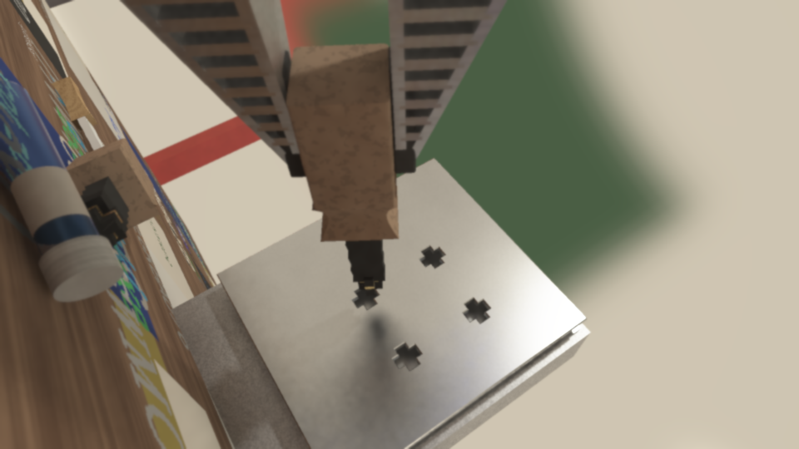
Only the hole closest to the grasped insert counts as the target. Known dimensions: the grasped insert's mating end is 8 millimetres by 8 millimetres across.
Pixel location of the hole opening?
(365, 296)
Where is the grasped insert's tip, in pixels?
(371, 285)
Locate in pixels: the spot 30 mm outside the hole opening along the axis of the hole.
(358, 254)
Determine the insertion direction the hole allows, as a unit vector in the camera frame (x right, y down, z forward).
[0.02, 0.56, 0.83]
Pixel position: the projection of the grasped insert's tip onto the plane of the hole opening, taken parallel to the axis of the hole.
(373, 304)
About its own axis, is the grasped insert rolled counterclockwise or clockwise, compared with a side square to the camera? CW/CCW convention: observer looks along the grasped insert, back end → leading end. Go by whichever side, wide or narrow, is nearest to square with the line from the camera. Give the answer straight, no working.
clockwise
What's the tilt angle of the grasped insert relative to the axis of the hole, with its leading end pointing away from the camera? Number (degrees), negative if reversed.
0
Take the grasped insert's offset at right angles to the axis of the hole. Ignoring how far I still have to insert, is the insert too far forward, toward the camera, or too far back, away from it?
It's too far forward.
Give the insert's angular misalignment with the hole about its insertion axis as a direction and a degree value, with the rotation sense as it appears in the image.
clockwise 32 deg
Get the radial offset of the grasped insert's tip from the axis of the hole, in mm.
4.4
